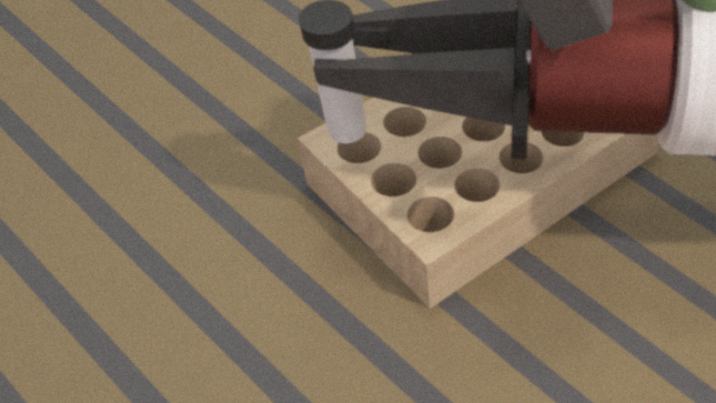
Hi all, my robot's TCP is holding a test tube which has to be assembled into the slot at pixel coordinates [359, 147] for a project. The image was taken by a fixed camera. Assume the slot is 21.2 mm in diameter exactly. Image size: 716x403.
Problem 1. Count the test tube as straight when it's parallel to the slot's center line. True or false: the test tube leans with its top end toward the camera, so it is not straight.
True
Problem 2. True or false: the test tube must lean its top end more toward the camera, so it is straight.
False
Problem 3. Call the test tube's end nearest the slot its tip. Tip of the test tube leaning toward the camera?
No
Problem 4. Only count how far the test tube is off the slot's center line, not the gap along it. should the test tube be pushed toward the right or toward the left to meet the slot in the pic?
toward the right
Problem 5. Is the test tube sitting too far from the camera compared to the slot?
No
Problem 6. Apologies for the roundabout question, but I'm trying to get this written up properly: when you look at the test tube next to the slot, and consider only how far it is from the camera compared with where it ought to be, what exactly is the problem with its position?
It's too close to the camera
